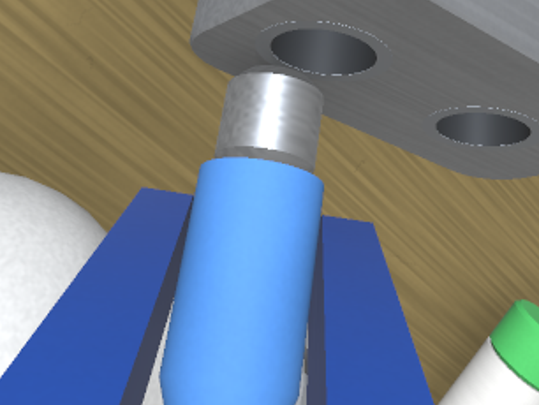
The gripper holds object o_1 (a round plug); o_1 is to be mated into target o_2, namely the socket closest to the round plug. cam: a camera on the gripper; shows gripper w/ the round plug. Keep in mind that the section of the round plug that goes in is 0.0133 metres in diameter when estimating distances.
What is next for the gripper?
Move the round plug 6 mm to the right and 8 mm toward the viewer. Then guide it straight in.
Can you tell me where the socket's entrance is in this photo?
(323, 52)
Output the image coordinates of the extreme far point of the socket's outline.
(319, 73)
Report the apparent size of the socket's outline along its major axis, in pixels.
107
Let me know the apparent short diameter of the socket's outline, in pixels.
45
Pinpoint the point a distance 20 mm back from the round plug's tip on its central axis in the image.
(254, 224)
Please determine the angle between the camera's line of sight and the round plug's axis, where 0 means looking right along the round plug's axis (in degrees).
67.7
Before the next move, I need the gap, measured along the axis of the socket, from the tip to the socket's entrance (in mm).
1
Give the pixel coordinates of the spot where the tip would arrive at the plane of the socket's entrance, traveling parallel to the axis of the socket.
(278, 71)
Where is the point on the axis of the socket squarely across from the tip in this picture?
(322, 61)
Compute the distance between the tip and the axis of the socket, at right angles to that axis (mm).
10
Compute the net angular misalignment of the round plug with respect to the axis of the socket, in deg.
0.0
